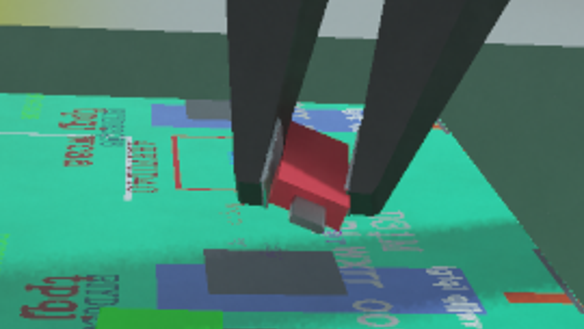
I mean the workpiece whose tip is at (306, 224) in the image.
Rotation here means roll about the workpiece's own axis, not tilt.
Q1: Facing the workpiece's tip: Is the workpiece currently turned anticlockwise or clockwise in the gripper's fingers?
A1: Clockwise

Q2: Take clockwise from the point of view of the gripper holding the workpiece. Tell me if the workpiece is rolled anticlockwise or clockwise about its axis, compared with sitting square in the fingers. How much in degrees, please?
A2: 19° anticlockwise

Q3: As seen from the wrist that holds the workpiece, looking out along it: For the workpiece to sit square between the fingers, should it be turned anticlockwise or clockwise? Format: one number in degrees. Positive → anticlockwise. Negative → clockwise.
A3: -19

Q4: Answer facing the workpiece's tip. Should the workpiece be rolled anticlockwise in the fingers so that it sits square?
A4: Yes
